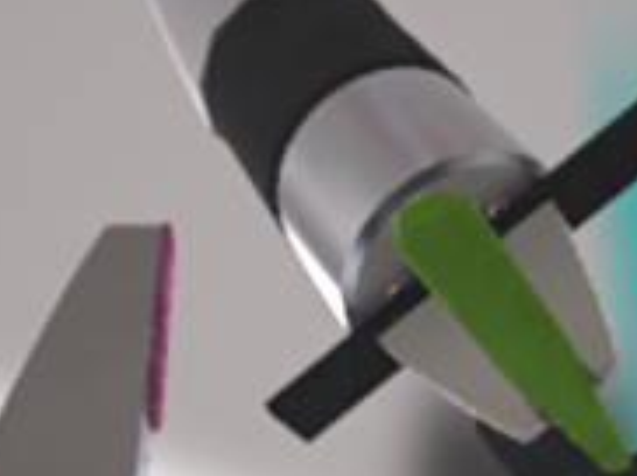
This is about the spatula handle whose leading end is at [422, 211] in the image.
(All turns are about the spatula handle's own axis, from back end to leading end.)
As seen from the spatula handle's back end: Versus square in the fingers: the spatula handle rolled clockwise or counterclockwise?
Counterclockwise
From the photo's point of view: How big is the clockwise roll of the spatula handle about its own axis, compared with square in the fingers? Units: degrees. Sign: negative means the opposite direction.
20
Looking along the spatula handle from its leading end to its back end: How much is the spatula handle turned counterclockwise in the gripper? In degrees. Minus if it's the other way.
-20
